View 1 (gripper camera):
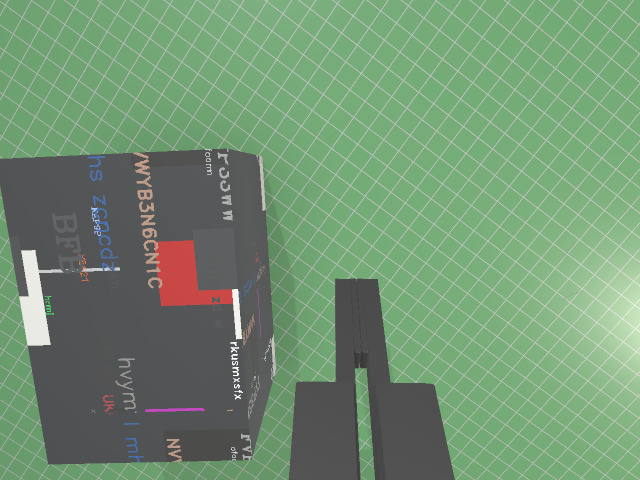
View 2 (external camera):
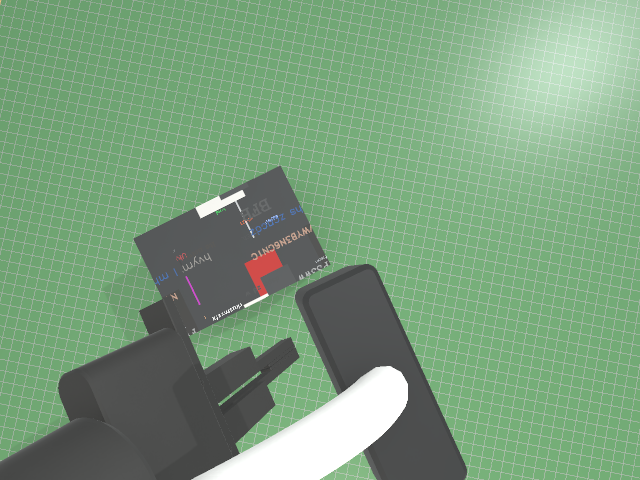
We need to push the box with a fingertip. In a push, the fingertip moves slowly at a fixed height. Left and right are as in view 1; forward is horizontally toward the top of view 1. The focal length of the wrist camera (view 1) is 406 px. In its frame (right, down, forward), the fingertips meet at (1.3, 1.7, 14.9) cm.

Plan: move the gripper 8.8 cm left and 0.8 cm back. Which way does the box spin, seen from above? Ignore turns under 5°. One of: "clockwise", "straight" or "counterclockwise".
straight
